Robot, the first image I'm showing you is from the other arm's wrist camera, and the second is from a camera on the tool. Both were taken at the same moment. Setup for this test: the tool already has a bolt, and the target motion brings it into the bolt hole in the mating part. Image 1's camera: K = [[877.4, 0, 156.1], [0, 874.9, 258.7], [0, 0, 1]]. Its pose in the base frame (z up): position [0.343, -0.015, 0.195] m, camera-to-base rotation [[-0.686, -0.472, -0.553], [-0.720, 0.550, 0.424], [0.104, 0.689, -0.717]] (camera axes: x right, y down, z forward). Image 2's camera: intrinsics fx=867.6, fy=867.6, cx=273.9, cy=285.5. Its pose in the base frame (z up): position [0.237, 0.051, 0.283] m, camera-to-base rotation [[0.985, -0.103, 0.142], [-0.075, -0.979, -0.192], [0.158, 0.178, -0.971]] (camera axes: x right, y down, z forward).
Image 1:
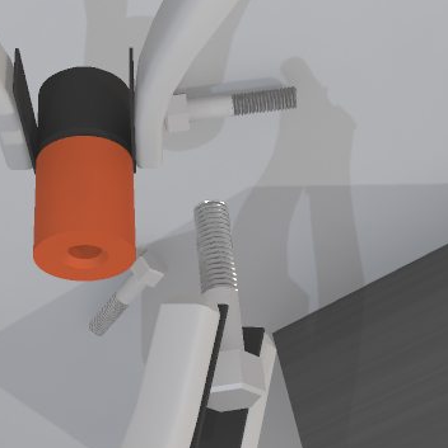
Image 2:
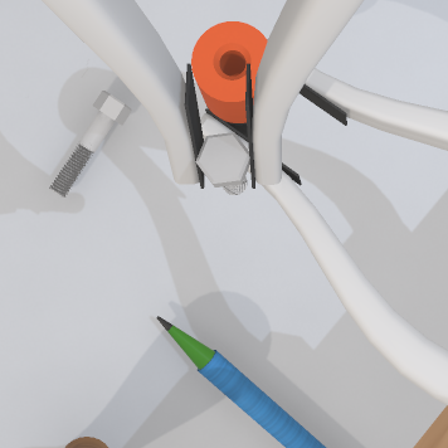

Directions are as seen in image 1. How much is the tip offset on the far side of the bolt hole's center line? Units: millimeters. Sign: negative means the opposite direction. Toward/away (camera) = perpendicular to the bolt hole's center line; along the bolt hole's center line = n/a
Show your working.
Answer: Image 1: tip at (210, 208), bolt hole at (84, 257)
Image 2: tip at (234, 182), bolt hole at (232, 61)
Let g be the gap along the axis, d the offset away from image 1's camera, and s the offset to the right in image 1
s ≈ 22.7 mm
In image 1 it looks -8.3 mm out along the axis: 0.87 g + 0.49 d - 0.04 s = -8.3
In image 2 it looks -6.5 mm across the axis (right is positive): -0.63 d - 0.78 s = -6.5
Solving: g = 1.5 mm, d = -17.8 mm
Answer: -17.8
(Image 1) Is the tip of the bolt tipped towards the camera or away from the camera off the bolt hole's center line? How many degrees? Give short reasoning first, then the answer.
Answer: If it were straight, the bolt would be seen about 58° from end-on
It's seen about 56° from end-on
Its back end leans 58 - 56 = 2° towards the camera, so its tip points away from the camera
Answer: 2 degrees away
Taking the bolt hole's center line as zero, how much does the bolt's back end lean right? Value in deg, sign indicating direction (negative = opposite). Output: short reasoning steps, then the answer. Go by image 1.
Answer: Tip at (210, 208)
30 mm back along its center line: (227, 371)
If it were straight, that would be at (224, 373)
The difference has a component of 2.8 px right
At about 6.57 px/mm, that's 2.8 / 6.57 = 0.4 mm
Its back end leans asin(0.4 / 30) = 1° that way, so its tip points left
Answer: +1
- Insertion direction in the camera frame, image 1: [-0.04, -0.87, 0.49]
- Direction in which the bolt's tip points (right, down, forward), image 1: [-0.05, -0.86, 0.51]
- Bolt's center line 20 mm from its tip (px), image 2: (228, 169)
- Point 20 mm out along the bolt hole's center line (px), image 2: (224, 32)
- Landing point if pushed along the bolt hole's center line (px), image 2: (235, 184)
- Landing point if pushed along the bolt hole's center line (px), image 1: (210, 200)
